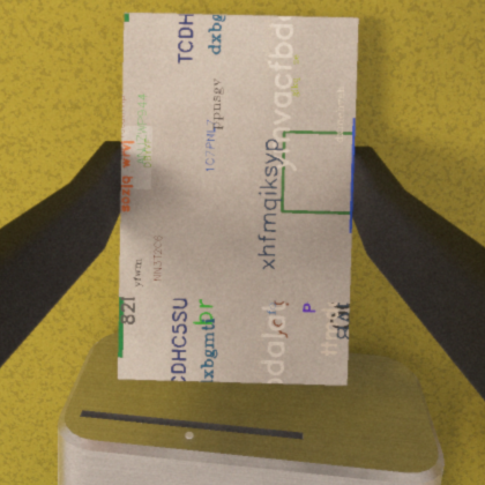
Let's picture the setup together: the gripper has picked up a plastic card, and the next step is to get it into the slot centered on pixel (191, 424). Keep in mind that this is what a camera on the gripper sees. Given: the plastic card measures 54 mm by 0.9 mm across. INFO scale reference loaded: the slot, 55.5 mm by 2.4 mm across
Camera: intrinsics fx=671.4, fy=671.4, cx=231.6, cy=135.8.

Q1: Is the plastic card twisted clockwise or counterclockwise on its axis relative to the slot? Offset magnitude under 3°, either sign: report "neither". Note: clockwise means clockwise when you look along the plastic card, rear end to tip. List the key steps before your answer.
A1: Across its tip, its midline runs from (123, 378) to (340, 384)
Matched to the slot, that would run from (124, 377) to (341, 386)
So it's rolled about 2° counterclockwise
Answer: neither

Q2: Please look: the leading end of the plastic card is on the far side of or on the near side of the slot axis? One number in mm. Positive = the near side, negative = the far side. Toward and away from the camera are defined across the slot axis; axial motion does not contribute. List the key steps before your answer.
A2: Tip at (232, 381), slot at (191, 424)
Gap along the axis ≈ 16.0 mm
Pushed straight in, it lands at (227, 437)
Its miss has a component of 10.8 px to the near side
Scale that way ≈ 2.88 px/mm
Offset = 10.8 / 2.88 = 3.8 mm
Answer: 3.8

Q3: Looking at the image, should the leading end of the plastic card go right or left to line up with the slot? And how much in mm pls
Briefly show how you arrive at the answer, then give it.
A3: Tip at (232, 381), slot at (191, 424)
Gap along the axis ≈ 16.0 mm
Pushed straight in, it lands at (227, 437)
Its miss has a component of 37.2 px right
Scale that way ≈ 4.08 px/mm
Offset = 37.2 / 4.08 = 9.1 mm
Answer: 9.1 mm left

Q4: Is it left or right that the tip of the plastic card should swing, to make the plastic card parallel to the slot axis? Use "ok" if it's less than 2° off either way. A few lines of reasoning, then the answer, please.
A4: Tip at (232, 381)
50 mm back along its center line: (237, 170)
If it were straight, that would be at (248, 183)
The difference has a component of 10.4 px left
At about 4.46 px/mm, that's 10.4 / 4.46 = 2.3 mm
Its rear end leans asin(2.3 / 50) = 3° that way, so its tip points right
Answer: left

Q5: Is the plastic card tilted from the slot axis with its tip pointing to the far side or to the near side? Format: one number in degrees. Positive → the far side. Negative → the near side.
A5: -14

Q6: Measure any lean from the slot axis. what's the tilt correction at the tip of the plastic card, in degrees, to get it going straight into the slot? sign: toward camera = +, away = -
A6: -14°
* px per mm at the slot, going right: 4.0
